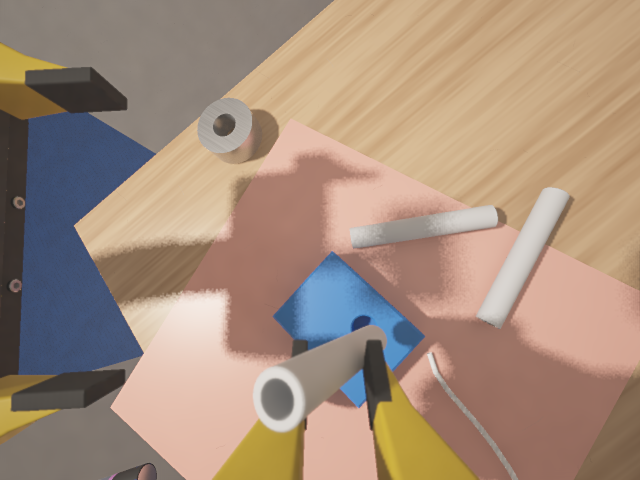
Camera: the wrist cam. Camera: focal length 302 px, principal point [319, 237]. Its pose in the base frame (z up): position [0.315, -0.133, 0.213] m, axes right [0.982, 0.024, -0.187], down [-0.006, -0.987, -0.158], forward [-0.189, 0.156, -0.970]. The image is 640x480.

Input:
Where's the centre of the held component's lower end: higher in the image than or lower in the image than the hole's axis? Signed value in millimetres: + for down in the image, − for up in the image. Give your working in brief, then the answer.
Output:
Tip at [372, 339], hole at [364, 328]
Gap along the axis ≈ 27.1 mm
Pushed straight in, it lands at [373, 331]
Its miss has a component of 3.0 px down in the image
Scale that way ≈ 1.73 px/mm
Offset = 3.0 / 1.73 = 1.7 mm
Answer: +1.7
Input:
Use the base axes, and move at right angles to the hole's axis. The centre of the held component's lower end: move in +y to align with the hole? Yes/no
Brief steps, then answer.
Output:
Move right ≈ -5.4 mm, along [1.00, 0.02, 0.00]
Move down in the image ≈ -1.8 mm, along [0.02, -1.00, 0.00]
y: -5.4 × 0.02 + -1.8 × -1.0 = 1.7 mm
Answer: Yes
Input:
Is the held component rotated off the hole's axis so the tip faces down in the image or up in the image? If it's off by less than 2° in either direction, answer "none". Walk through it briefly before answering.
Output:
Tip at [372, 339]
50 mm back along its center line: [338, 361]
If it were straight, that would be at [370, 363]
The difference has a component of 0.3 px up in the image
At about 2.95 px/mm, that's 0.3 / 2.95 = 0.1 mm
Its back end leans asin(0.1 / 50) = 0° that way
Answer: none
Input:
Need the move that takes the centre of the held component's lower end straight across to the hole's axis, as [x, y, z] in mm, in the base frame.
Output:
[-5.5, 1.6, 0.0]
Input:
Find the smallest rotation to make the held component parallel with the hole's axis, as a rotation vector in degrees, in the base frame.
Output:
[0, 13, 0]
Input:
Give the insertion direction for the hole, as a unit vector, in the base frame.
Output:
[0.00, 0.00, -1.00]
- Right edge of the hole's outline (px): [376, 329]
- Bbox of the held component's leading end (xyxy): [359, 325, 386, 354]
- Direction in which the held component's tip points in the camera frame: [0.41, 0.15, 0.90]
